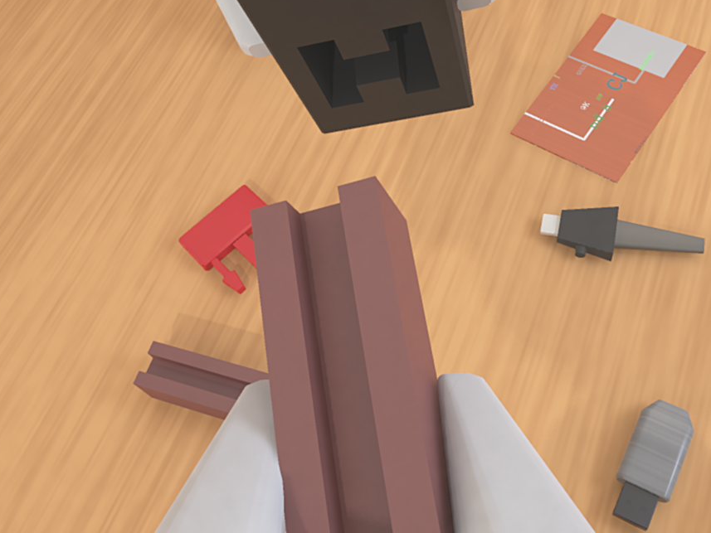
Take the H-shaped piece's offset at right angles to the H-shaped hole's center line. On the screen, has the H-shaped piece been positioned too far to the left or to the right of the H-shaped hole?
It has been positioned too far to the left.

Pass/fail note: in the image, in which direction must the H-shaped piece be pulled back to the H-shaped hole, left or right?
Right

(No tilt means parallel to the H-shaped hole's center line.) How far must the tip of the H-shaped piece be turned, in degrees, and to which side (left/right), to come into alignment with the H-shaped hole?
5 degrees, right

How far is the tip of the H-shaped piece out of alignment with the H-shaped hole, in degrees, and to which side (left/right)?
5 degrees, left

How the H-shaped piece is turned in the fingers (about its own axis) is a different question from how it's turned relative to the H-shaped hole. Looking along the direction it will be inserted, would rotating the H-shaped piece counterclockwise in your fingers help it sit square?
No

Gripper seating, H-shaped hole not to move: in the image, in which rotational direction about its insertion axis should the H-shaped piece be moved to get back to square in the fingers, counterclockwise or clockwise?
Clockwise

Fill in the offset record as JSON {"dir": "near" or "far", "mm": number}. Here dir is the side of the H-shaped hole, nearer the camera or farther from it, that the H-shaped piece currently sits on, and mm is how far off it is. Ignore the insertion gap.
{"dir": "far", "mm": 1.9}

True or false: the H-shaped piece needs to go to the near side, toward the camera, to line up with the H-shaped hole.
True

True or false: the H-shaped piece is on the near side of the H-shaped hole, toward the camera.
False

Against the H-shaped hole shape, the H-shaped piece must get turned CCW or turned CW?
CW
